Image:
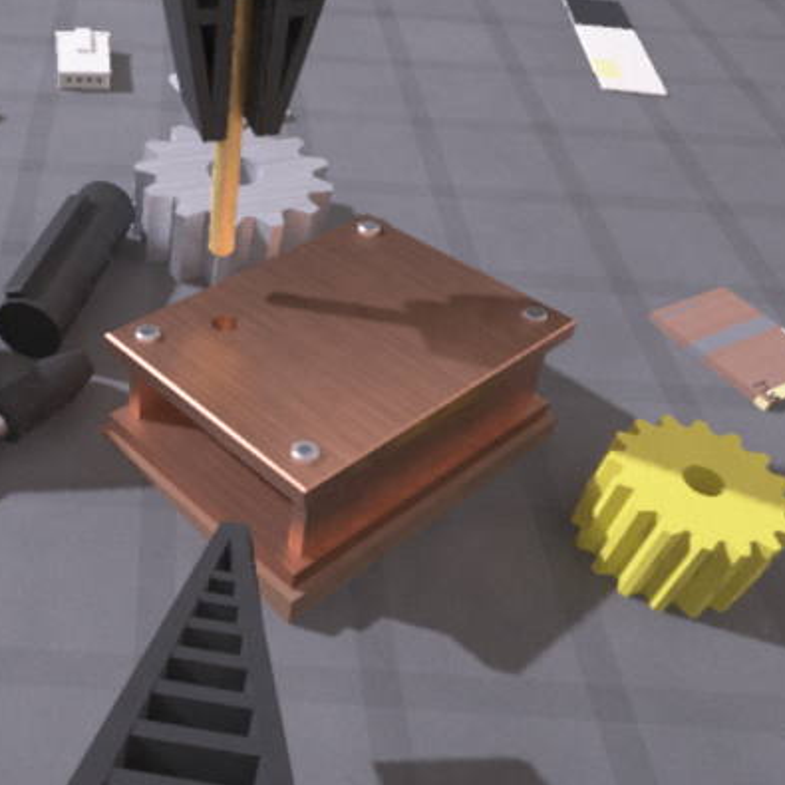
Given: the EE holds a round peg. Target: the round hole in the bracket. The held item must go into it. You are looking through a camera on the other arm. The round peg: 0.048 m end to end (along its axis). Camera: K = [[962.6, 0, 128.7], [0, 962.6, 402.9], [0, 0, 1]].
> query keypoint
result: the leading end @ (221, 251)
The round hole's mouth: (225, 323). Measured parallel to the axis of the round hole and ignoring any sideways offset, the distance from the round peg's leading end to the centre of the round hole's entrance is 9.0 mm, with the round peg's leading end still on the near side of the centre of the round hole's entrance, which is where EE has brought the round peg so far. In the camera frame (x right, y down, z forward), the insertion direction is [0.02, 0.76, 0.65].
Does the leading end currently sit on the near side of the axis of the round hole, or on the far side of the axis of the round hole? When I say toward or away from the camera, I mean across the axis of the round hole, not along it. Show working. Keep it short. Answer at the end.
Leading end at (221, 251), round hole at (225, 323)
Gap along the axis ≈ 9.0 mm
Pushed straight in, it lands at (219, 291)
Its miss has a component of 31.6 px to the far side
Scale that way ≈ 3.07 px/mm
Offset = 31.6 / 3.07 = 10.3 mm
Final answer: far side

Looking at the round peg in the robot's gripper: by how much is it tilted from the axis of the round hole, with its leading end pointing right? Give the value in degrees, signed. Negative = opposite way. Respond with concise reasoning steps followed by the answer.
Leading end at (221, 251)
30 mm back along its center line: (231, 98)
If it were straight, that would be at (228, 94)
The difference has a component of 3.2 px right
At about 6.11 px/mm, that's 3.2 / 6.11 = 0.5 mm
Its rear end leans asin(0.5 / 30) = 1° that way, so its leading end points left
Final answer: -1

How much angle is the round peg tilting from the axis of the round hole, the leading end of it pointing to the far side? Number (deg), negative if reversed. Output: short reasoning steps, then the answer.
If it were straight, the round peg would be seen about 58° from end-on
It's seen about 55° from end-on
Its rear end leans 58 - 55 = 3° to the near side, so its leading end points to the far side
Final answer: 3
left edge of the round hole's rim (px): (211, 322)
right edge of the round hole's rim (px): (240, 323)
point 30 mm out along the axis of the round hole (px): (233, 173)
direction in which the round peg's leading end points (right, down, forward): [0.01, 0.72, 0.69]
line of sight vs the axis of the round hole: 54°
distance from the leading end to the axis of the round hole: 10.4 mm
